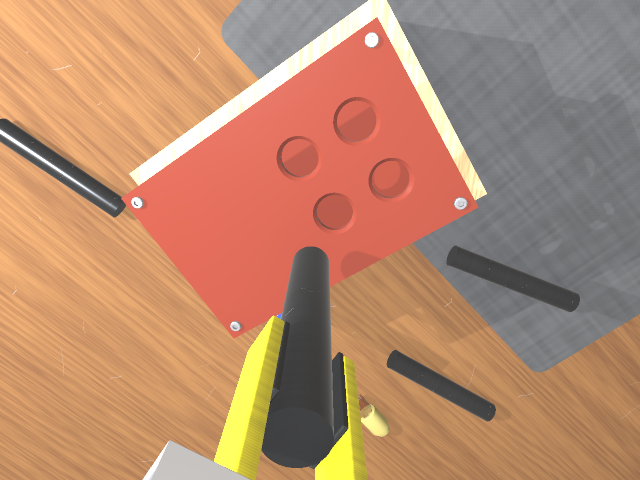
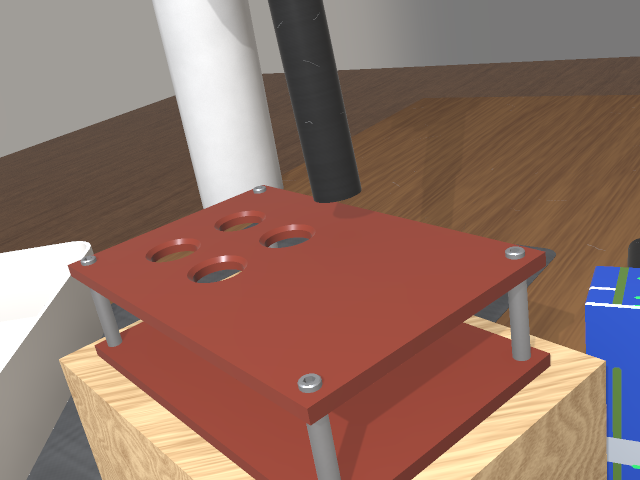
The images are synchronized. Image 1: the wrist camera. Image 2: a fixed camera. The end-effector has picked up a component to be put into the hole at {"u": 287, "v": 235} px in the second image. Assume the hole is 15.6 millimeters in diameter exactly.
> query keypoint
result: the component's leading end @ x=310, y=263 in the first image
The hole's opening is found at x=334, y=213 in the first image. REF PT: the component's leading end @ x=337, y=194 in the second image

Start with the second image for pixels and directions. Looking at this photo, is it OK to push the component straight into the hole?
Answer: No. Swing the component's rear end 3° right and 3° to the near side, pivoting on its tip. Shift the component 17.8 mm left and 7.7 mm to the far side. Then slide it straight in.
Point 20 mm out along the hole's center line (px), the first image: x=332, y=229
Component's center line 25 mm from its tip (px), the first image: x=308, y=289
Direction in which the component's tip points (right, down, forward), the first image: [0.01, -0.32, 0.95]
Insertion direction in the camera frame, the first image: [0.07, -0.35, 0.93]
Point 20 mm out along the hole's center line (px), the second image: x=275, y=177
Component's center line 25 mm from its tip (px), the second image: x=320, y=113
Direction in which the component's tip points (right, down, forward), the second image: [0.22, 0.92, 0.32]
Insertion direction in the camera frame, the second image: [0.17, 0.91, 0.38]
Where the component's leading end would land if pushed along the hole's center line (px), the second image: x=344, y=234
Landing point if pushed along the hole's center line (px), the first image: x=313, y=251
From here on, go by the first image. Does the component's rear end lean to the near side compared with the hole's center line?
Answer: Yes
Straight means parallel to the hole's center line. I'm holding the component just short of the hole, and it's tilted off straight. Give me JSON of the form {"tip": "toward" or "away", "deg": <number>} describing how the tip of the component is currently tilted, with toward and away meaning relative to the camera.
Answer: {"tip": "away", "deg": 3}
